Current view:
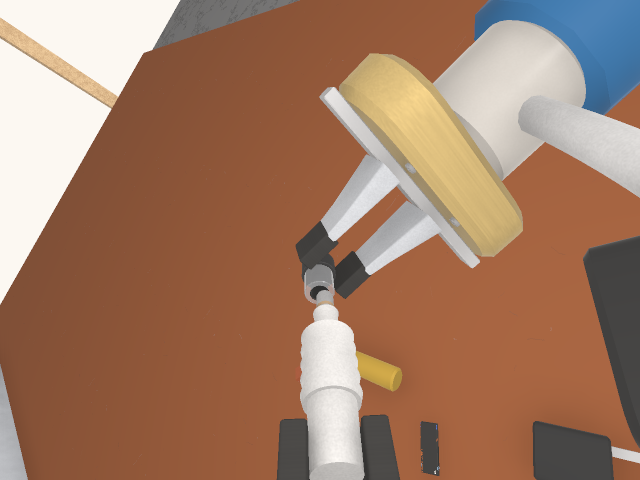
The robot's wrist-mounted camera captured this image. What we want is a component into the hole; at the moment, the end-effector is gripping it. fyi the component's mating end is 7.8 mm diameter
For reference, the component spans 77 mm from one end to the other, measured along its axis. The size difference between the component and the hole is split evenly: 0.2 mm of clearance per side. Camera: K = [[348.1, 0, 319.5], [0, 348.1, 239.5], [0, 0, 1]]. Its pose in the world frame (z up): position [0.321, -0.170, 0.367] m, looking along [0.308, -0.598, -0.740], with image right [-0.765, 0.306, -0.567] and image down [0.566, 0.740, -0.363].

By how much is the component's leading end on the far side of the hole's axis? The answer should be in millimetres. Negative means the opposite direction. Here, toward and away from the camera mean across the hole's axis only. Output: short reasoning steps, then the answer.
Leading end at [324, 295], hole at [319, 293]
Gap along the axis ≈ 0.3 mm
Pushed straight in, it lands at [324, 295]
Its miss has a component of 2.2 px away from the camera
Scale that way ≈ 1.66 px/mm
Offset = 2.2 / 1.66 = 1.3 mm
Answer: 1.3

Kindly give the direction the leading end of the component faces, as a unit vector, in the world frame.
[0.00, -0.90, -0.43]

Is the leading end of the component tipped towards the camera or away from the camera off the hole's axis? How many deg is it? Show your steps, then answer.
Leading end at [324, 295]
50 mm back along its center line: [331, 390]
If it were straight, that would be at [331, 390]
The difference has a component of 0.0 px towards the camera
At about 1.85 px/mm, that's 0.0 / 1.85 = 0.0 mm
Its back end leans asin(0.0 / 50) = 0° that way
Answer: 0°

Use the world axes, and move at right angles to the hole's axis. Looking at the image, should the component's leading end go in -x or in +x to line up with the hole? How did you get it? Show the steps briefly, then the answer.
Move right ≈ -2.2 mm, along [-0.80, 0.26, -0.55]
Move away from the camera ≈ -1.3 mm, along [0.60, 0.34, -0.72]
x: -2.2 × -0.8 + -1.3 × 0.6 = 1.0 mm
Answer: +x

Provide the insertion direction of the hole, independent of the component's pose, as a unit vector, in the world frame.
[0.00, -0.90, -0.43]
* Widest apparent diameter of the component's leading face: 14 px
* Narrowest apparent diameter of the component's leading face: 11 px
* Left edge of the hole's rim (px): [310, 293]
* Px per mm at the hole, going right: 2.1
